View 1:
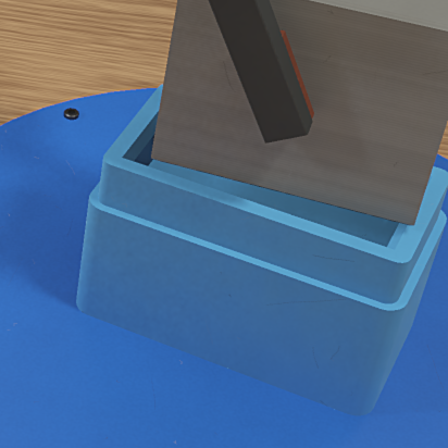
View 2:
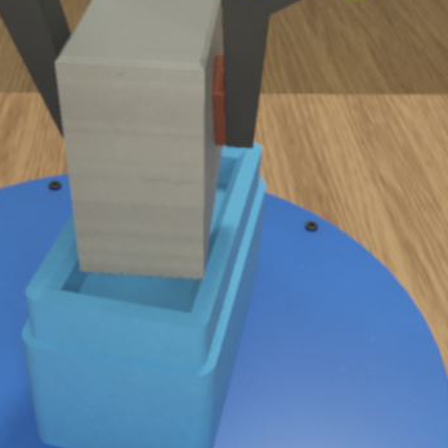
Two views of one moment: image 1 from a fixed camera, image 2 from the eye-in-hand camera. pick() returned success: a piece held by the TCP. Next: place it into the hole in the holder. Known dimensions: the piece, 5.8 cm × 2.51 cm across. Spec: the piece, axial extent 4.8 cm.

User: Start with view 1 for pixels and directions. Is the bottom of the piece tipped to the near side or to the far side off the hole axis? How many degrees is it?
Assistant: 1° to the near side
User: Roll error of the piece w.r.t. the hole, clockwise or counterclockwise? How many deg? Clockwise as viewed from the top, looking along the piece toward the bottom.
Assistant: 7° counterclockwise
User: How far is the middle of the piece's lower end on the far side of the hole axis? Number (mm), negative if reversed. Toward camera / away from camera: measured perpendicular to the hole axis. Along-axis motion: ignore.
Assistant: -0.3
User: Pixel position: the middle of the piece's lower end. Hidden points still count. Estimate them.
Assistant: (290, 163)
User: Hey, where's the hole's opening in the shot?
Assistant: (276, 166)
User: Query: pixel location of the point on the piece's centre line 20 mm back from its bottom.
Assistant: (308, 88)
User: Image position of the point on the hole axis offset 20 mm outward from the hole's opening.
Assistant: (293, 92)
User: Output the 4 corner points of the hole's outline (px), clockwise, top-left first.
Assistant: (176, 99), (421, 178), (388, 241), (133, 155)
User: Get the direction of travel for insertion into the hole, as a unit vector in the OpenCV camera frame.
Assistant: [-0.03, 0.74, 0.67]
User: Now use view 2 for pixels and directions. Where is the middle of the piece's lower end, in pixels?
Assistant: (162, 196)
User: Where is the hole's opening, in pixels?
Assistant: (159, 209)
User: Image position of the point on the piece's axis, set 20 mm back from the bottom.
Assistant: (159, 121)
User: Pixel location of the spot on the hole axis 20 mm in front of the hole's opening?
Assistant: (159, 135)
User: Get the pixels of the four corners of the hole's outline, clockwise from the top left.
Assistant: (142, 137), (237, 151), (183, 304), (59, 283)
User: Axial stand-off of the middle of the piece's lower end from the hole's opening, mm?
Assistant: 1.8 mm
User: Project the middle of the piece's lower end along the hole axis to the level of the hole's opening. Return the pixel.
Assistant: (162, 202)
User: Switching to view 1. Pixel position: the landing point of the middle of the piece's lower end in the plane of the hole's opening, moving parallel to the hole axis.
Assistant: (288, 170)
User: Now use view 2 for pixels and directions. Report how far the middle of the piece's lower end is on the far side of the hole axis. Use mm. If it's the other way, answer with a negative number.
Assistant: +2.8
